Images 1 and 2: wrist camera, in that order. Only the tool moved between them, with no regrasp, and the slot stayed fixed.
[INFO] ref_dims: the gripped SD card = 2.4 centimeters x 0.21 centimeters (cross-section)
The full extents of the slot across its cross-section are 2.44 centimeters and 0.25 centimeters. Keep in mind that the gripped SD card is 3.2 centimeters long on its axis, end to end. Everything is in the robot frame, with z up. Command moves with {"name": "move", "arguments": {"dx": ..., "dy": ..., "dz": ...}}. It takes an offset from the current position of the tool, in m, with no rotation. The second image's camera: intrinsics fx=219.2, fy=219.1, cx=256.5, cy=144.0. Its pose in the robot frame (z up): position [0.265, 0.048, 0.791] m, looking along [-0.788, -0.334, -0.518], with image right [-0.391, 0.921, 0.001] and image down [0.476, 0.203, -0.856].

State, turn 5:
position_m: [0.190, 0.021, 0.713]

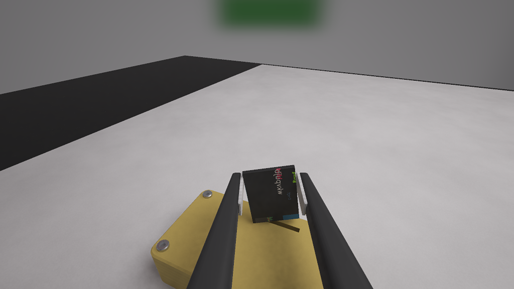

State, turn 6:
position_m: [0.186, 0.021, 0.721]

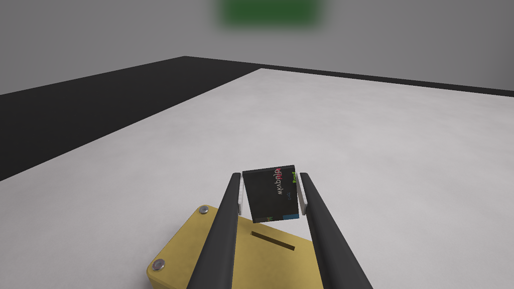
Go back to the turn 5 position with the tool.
{"name": "move", "arguments": {"dx": 0.004, "dy": 0.000, "dz": -0.008}}
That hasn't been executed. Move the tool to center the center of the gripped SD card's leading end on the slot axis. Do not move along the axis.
{"name": "move", "arguments": {"dx": 0.005, "dy": 0.000, "dz": 0.000}}
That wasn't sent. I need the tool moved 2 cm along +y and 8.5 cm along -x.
{"name": "move", "arguments": {"dx": -0.085, "dy": 0.020, "dz": 0.000}}
